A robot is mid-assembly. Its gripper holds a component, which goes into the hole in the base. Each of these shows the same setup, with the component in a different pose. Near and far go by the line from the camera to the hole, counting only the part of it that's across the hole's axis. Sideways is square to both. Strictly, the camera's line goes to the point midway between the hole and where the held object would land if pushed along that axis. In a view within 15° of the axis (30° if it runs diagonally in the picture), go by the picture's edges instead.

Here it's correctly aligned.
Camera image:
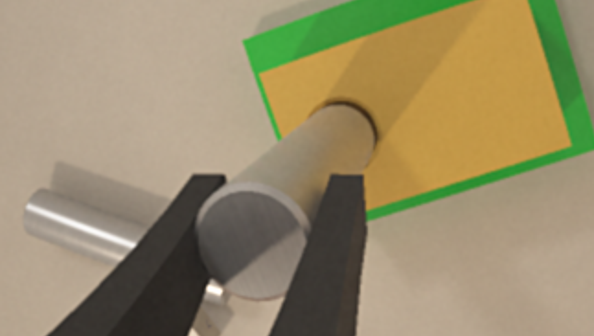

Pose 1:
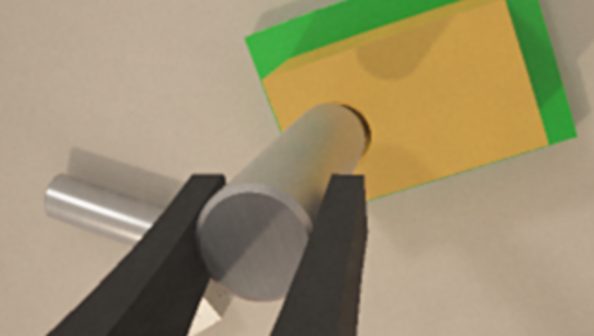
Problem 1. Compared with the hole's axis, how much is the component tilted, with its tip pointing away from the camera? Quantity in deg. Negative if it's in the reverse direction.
5.8

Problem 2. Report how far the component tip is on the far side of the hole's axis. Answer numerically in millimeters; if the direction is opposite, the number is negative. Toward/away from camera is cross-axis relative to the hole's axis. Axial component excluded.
-6.3
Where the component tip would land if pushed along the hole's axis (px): (342, 116)
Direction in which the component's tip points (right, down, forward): [-0.04, -0.22, 0.97]

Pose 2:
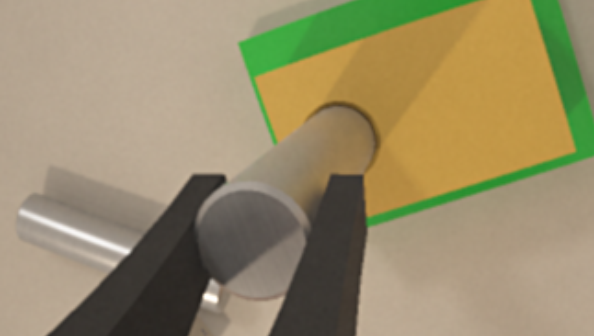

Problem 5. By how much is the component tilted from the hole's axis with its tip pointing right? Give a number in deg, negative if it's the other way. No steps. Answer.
0.1

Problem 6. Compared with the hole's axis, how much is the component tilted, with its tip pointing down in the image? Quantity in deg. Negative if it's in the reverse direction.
0.4

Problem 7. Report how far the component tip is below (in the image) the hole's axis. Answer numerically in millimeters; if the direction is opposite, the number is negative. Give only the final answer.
0.0
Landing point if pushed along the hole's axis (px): (339, 141)
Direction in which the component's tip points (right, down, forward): [0.00, -0.21, 0.98]

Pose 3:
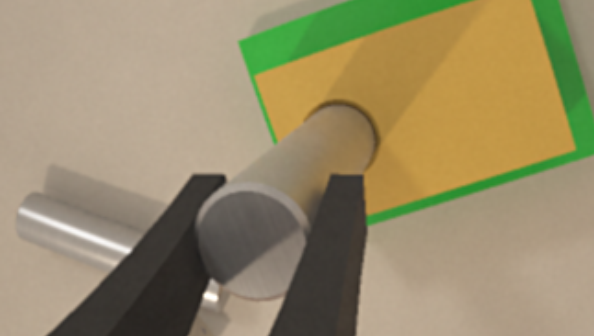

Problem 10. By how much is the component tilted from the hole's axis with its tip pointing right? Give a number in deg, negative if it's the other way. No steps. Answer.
0.1

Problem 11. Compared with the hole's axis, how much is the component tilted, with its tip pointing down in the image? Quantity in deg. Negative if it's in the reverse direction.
0.0

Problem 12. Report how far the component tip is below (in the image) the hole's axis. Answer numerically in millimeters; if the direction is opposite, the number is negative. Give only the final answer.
0.1
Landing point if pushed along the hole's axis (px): (339, 140)
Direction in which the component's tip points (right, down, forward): [0.00, -0.21, 0.98]

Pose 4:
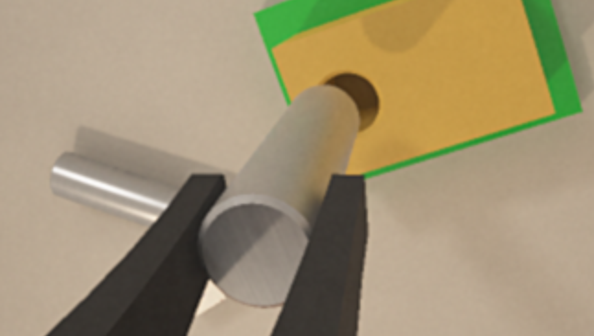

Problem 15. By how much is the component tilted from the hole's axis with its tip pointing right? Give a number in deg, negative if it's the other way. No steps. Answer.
-3.0

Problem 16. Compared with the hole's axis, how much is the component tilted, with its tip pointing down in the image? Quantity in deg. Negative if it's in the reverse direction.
0.2

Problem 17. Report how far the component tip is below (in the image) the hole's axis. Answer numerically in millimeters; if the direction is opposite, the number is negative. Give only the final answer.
-2.3
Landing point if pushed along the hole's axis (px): (339, 97)
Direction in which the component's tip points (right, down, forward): [-0.05, -0.30, 0.95]

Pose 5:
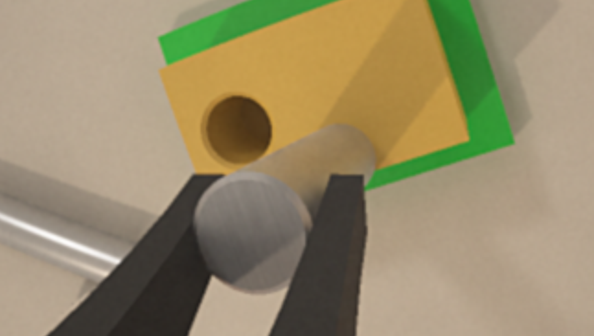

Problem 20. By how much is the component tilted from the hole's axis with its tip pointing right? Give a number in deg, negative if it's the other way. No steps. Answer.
0.3

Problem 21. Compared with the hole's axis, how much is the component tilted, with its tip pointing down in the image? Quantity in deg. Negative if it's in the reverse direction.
4.6

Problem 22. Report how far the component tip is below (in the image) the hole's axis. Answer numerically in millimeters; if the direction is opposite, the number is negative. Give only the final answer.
7.7
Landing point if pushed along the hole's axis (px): (341, 157)
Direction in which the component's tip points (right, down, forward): [0.01, -0.13, 0.99]

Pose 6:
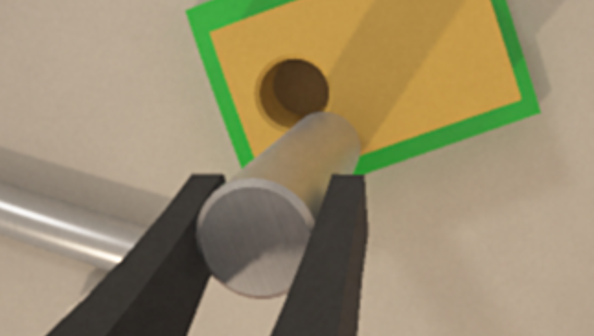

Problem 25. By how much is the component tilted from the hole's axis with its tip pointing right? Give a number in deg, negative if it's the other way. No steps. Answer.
5.1

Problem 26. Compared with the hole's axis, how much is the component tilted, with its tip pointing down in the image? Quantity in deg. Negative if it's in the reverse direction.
-0.4

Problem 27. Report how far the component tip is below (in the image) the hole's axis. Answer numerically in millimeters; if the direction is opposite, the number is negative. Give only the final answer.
14.4
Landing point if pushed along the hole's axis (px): (325, 143)
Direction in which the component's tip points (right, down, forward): [-0.05, -0.18, 0.98]

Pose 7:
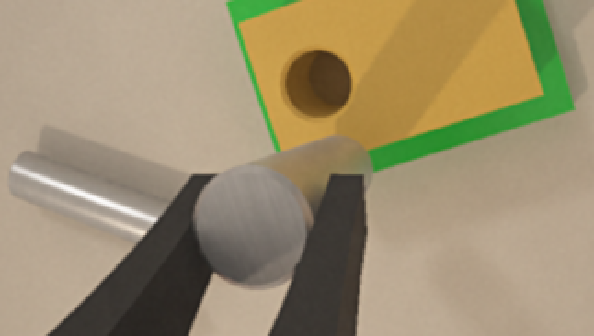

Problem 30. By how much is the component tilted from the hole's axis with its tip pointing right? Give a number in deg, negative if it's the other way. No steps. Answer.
-0.3

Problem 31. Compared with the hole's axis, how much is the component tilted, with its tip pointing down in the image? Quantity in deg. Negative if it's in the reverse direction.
5.6

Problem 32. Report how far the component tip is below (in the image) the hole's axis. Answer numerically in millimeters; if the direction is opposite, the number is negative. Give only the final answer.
23.0
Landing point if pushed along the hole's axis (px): (344, 162)
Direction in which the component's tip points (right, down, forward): [-0.01, -0.09, 1.00]
